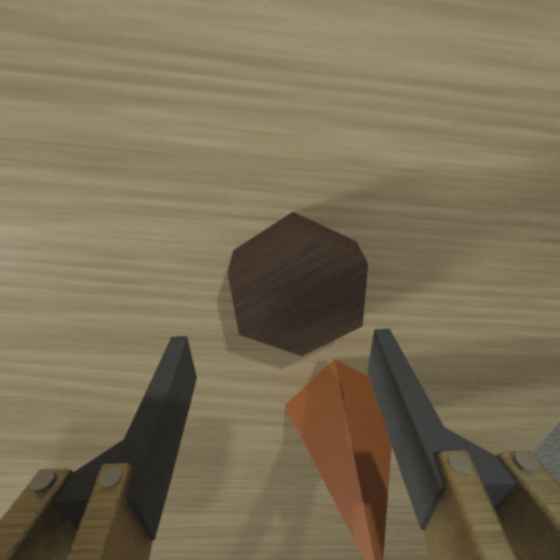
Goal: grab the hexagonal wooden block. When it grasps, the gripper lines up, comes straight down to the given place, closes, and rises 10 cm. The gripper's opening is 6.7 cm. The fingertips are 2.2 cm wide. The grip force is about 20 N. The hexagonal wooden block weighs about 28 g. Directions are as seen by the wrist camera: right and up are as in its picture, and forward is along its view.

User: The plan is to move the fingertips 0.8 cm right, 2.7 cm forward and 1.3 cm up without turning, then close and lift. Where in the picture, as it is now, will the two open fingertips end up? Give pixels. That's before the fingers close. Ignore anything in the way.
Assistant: (226, 315) and (371, 310)

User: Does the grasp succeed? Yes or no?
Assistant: Yes
